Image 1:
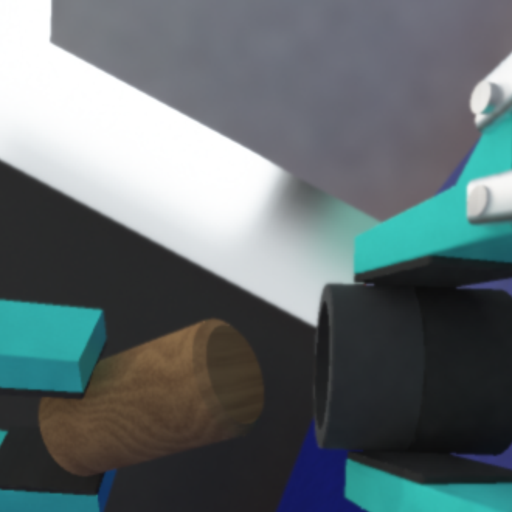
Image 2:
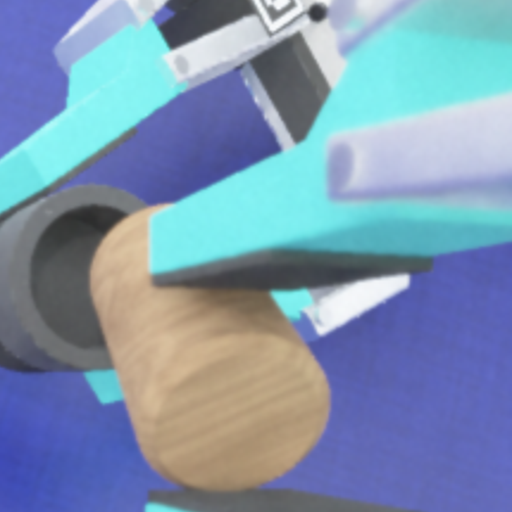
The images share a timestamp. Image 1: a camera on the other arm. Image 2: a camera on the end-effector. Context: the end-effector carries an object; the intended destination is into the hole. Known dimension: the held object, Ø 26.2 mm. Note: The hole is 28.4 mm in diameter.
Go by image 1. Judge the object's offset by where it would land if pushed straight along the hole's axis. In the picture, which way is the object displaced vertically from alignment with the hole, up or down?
Down

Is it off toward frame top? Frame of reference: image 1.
No

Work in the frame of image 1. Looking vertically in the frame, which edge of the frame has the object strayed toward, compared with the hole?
The bottom edge

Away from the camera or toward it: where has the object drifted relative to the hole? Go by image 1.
Toward it

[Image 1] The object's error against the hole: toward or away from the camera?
Toward

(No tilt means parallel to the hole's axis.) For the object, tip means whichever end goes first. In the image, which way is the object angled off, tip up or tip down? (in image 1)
Tip up

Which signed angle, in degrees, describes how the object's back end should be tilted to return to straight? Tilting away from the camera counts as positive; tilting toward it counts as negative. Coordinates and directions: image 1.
-30°
